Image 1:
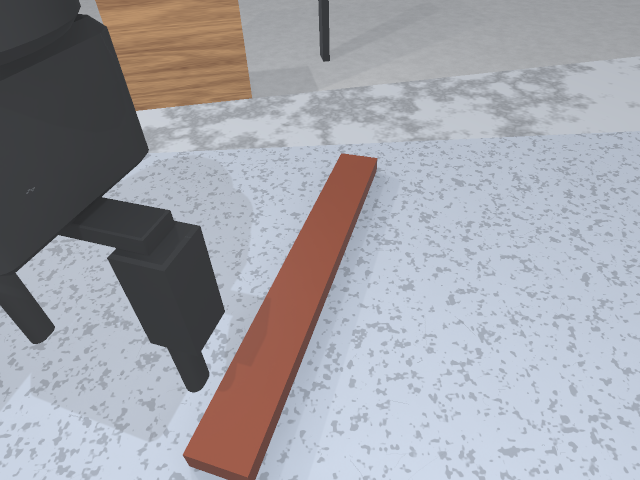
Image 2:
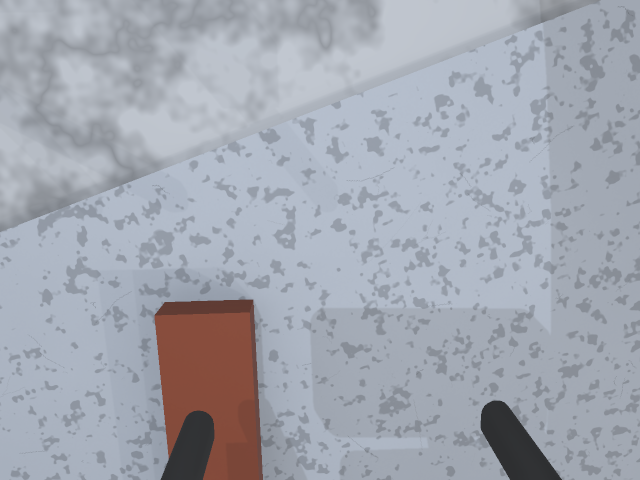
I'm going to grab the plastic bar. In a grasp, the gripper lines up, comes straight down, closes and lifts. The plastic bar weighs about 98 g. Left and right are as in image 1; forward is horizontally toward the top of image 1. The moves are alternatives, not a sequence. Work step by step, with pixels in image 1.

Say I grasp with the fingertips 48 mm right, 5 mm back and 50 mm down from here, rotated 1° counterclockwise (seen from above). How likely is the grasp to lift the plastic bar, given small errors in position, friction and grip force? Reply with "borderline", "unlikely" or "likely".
Open fingertips: (183, 401) and (314, 440)
Their height above the table: 4 mm
Way in: clear.
The fingers overlap it by 9 mm from their tips.
Width at the pads: 30 mm
Once gripped, the pads press on it head-on.
Weight: about 98 g
Center of mass: (310, 267), 105 mm horizontally from the middle of where it's gripped
The pads can hold that.
Answer: likely

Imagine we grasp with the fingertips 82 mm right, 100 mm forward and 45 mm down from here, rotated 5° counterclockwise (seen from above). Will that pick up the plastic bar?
Open fingertips: (267, 253) and (370, 267)
Their height above the table: 9 mm
Way in: clear.
The fingers overlap it by 4 mm from their tips.
Width at the pads: 32 mm
Once gripped, the pads press on it about 5° from head-on.
Weight: about 98 g
Center of mass: (310, 267), 5 mm horizontally from the middle of where it's gripped
The pads can hold that.
Answer: Yes

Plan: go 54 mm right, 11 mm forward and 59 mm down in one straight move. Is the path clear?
Path of the gripper's tip: (117, 357) to (265, 398)
Height above the table: 54 mm to -5 mm
After 75 mm, a finger hits the table at (193, 380).
Answer: No.

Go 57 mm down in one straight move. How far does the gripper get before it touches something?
Path of the gripper's tip: (117, 357) to (156, 419)
Height above the table: 54 mm to -3 mm
After 42 mm, a finger hits the plastic bar at (212, 435).
Answer: About 42 mm

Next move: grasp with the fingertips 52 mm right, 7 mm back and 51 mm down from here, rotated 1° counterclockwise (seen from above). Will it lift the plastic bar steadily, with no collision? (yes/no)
Open fingertips: (190, 407) and (323, 447)
Their height above the table: 3 mm
Way in: clear.
The fingers overlap it by 10 mm from their tips.
Width at the pads: 31 mm
Once gripped, the pads press on it head-on.
Weight: about 98 g
Center of mass: (310, 267), 106 mm horizontally from the middle of where it's gripped
The pads can hold that.
Answer: yes

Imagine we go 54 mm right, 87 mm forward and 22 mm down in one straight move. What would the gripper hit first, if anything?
Path of the gripper's tip: (117, 357) to (268, 249)
Height above the table: 54 mm to 32 mm
Nothing is in the way.
Answer: Nothing

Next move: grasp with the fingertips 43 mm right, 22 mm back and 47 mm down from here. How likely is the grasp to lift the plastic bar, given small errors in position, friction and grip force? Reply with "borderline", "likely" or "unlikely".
Open fingertips: (164, 431) and (302, 478)
Their height above the table: 7 mm
Way in: clear.
The fingers overlap it by 6 mm from their tips.
Width at the pads: 30 mm
Once gripped, the pads press on it head-on.
Weight: about 98 g
Center of mass: (310, 267), 123 mm horizontally from the middle of where it's gripped
The pads can hold that.
Answer: likely

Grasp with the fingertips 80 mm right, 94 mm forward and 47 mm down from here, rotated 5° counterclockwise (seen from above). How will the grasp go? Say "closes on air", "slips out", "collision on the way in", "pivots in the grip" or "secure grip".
Open fingertips: (262, 262) and (367, 277)
Their height above the table: 6 mm
Way in: clear.
The fingers overlap it by 7 mm from their tips.
Width at the pads: 31 mm
Once gripped, the pads press on it about 5° from head-on.
Weight: about 98 g
Center of mass: (310, 267), 2 mm horizontally from the middle of where it's gripped
The pads can hold that.
Answer: secure grip
